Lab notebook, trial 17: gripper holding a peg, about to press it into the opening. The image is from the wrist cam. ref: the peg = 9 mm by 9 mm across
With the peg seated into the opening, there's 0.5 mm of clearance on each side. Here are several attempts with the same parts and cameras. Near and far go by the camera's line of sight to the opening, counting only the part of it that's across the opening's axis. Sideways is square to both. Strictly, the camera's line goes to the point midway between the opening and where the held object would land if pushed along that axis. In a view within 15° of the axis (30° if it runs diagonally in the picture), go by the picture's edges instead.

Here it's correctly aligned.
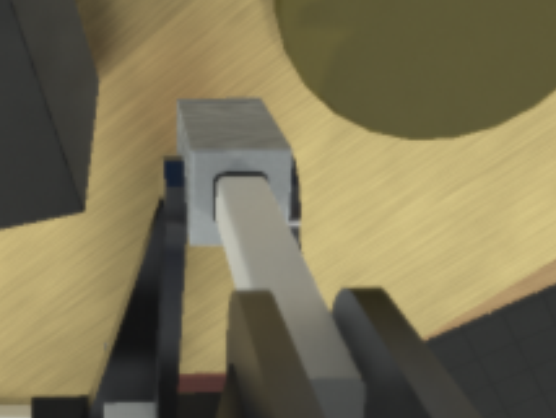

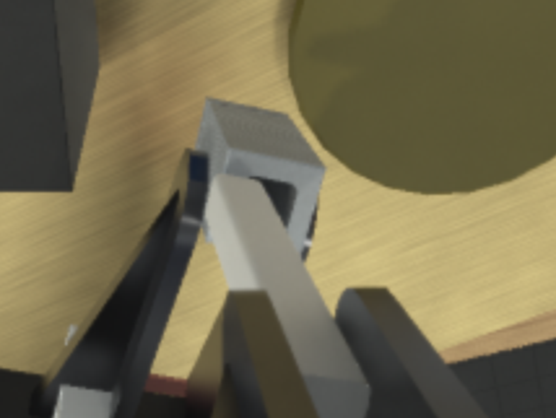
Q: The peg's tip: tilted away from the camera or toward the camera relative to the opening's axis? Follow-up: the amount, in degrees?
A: 0°
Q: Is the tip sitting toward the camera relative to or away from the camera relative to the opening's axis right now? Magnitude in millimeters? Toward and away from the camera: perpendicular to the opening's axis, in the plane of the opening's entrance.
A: Toward, 3.6 mm
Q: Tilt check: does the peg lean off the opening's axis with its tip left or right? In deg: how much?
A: Left, 1°
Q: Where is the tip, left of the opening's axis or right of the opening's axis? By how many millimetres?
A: Left, 4.9 mm
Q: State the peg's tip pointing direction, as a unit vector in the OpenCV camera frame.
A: [-0.10, -0.41, 0.91]
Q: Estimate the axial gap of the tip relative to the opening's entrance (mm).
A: 1.0 mm

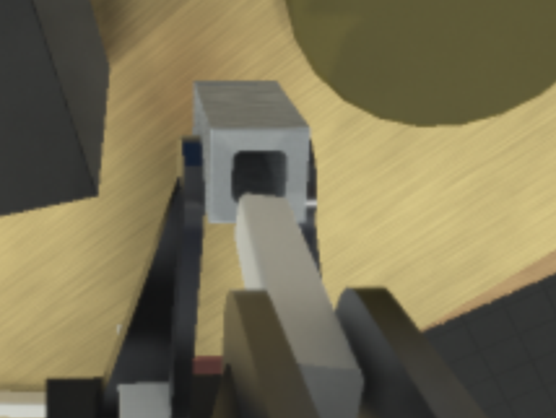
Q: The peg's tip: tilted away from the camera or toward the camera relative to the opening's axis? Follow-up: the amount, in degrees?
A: Away, 5°
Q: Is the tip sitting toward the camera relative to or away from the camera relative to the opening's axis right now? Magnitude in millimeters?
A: Away, 5.7 mm
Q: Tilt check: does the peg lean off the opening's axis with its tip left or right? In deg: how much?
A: Right, 1°
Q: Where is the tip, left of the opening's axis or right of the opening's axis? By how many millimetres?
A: Left, 2.6 mm
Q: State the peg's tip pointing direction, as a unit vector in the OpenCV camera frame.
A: [-0.02, -0.35, 0.94]
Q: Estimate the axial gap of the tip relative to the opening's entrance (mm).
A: 5.5 mm

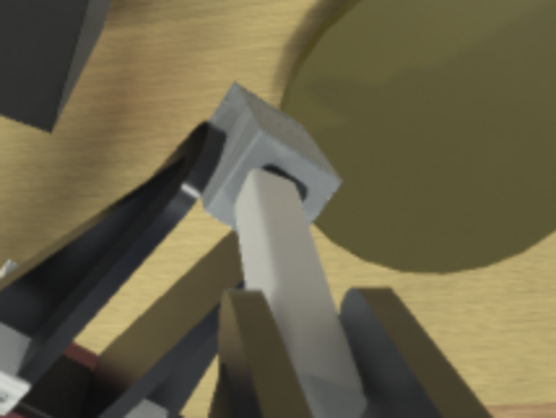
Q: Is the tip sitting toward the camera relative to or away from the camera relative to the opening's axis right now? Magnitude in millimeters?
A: Toward, 1.2 mm
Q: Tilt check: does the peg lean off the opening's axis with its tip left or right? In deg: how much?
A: Right, 4°
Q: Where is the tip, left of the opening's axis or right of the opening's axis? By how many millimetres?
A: Left, 1.4 mm
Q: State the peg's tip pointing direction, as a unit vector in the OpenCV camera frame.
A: [-0.01, -0.42, 0.91]
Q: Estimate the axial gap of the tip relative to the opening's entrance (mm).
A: 1.4 mm

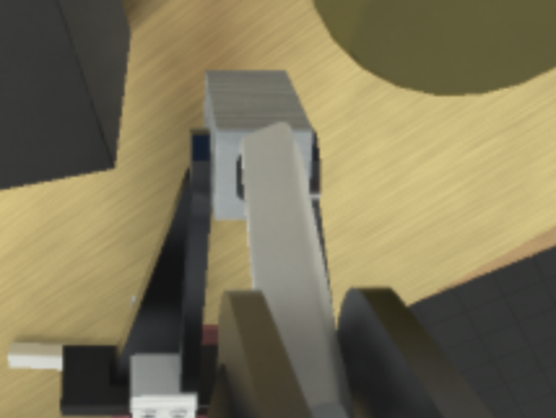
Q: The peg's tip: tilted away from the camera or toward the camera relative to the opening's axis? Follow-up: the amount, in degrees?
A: Toward, 4°
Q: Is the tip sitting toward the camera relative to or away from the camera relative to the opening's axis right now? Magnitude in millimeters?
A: Toward, 8.9 mm
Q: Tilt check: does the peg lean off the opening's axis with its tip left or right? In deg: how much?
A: Right, 4°
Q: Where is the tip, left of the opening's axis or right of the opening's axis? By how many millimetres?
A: Right, 2.7 mm
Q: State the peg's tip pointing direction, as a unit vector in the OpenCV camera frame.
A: [0.00, -0.56, 0.83]
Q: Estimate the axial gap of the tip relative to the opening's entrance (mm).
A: 12.1 mm

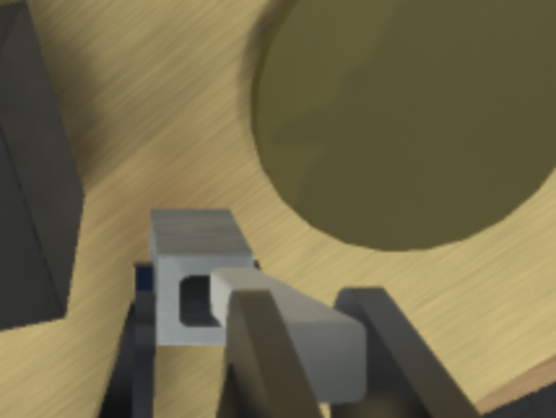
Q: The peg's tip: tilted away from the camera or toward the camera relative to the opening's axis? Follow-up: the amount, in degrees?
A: Away, 10°
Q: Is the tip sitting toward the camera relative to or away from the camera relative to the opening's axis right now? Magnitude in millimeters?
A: Toward, 1.5 mm
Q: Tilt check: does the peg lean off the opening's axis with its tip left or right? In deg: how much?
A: Left, 4°
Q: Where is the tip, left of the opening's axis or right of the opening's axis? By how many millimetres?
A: Right, 5.8 mm
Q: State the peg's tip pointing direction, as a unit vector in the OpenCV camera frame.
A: [-0.09, -0.11, 0.99]
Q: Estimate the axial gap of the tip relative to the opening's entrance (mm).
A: 5.5 mm

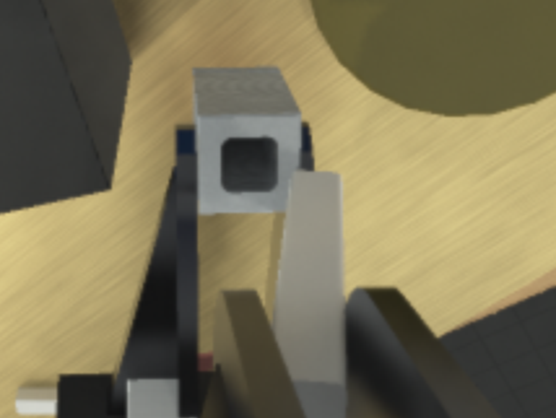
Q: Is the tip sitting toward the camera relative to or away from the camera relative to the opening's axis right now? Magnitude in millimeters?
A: Away, 9.0 mm
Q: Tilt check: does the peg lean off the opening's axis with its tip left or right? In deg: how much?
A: Right, 8°
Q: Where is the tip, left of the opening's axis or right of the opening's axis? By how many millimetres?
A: Right, 9.1 mm
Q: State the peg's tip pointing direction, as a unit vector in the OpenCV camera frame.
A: [0.13, -0.42, 0.90]
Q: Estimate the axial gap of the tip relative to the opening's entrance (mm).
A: 1.2 mm

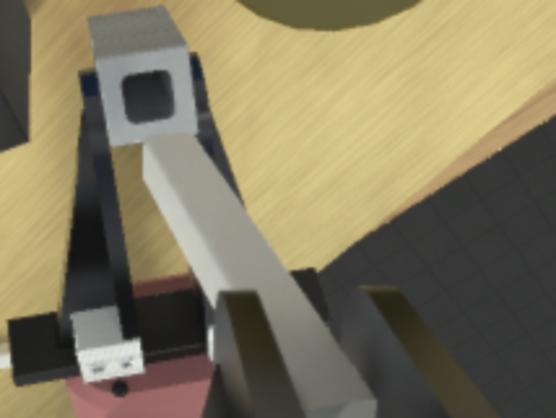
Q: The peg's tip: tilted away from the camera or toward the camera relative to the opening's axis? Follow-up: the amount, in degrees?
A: Toward, 9°
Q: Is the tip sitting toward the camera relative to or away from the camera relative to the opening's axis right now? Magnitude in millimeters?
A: Away, 2.6 mm
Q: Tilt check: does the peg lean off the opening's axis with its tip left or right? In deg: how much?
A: Left, 6°
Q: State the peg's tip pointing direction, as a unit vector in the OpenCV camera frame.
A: [-0.27, -0.53, 0.80]
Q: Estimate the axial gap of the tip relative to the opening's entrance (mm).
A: 29.5 mm
